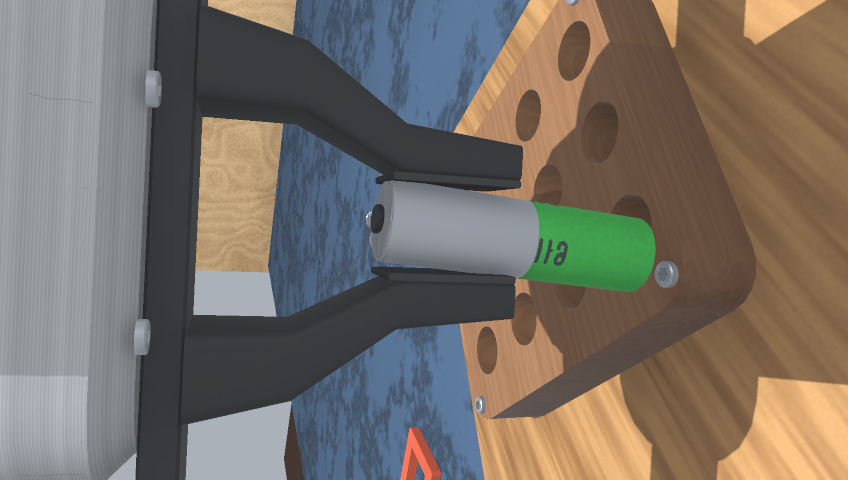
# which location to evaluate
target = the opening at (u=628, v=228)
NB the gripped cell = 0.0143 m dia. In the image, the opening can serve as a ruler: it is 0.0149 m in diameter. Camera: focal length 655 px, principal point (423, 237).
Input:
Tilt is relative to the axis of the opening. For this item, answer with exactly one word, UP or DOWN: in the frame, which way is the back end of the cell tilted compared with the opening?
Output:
UP

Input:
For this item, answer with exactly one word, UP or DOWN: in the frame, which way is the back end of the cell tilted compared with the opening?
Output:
UP

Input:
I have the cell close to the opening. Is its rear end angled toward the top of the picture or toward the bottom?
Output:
Top

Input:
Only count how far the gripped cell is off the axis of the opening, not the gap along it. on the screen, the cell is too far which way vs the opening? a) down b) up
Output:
a

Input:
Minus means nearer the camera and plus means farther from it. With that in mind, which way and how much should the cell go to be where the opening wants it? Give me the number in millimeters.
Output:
+15 mm

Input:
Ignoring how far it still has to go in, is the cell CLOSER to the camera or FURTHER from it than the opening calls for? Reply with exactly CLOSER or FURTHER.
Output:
CLOSER

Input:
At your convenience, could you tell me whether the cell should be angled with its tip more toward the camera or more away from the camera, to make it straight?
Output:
Away

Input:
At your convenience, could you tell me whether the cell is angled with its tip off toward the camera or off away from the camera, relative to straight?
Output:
Toward

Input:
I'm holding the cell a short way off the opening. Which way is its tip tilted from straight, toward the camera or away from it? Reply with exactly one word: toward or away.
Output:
toward
